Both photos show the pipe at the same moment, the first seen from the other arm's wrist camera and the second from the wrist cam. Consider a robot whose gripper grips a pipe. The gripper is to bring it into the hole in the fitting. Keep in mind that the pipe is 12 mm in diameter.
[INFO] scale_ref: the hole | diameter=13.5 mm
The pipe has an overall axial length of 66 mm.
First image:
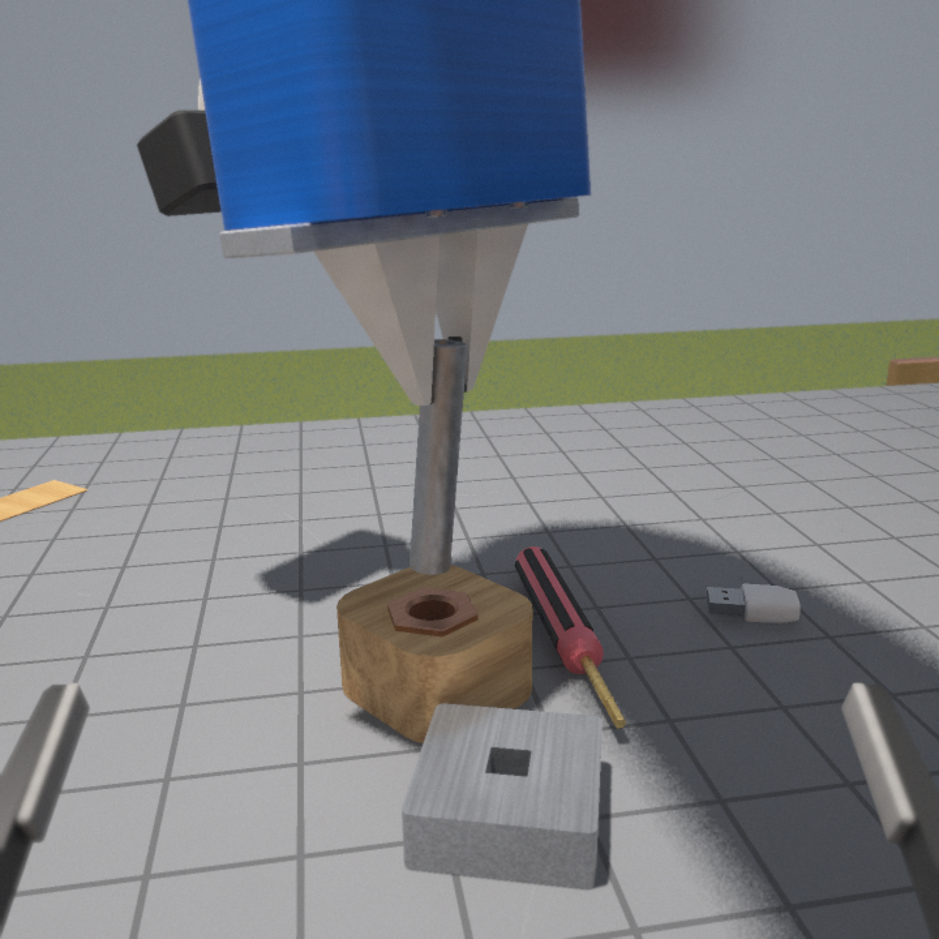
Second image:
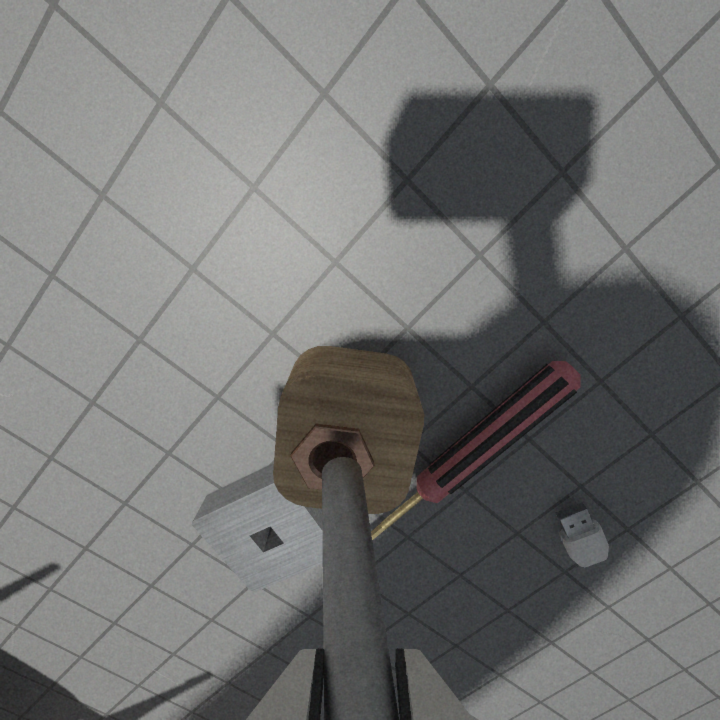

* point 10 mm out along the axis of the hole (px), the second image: (330, 481)
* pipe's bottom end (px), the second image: (342, 473)
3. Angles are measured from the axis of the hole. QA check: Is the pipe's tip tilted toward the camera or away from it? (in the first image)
The tip is tilted 2° toward the camera.
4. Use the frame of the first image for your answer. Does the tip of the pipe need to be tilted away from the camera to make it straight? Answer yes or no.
yes
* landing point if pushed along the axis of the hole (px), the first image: (430, 599)
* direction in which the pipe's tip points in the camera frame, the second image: [-0.09, -0.40, 0.91]
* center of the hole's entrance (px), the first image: (432, 607)
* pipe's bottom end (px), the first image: (429, 566)
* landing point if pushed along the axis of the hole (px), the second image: (343, 452)
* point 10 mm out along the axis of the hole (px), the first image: (431, 576)
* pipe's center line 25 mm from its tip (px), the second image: (347, 541)
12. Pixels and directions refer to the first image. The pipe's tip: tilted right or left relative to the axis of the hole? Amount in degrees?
5° left
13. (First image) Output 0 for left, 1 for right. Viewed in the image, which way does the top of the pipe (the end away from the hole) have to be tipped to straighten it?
0
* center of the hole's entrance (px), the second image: (332, 461)
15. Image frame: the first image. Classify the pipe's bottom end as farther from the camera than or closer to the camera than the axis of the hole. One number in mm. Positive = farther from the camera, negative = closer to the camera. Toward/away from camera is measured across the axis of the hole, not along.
5.0
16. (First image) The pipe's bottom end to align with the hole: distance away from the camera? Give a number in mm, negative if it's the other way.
-5.0
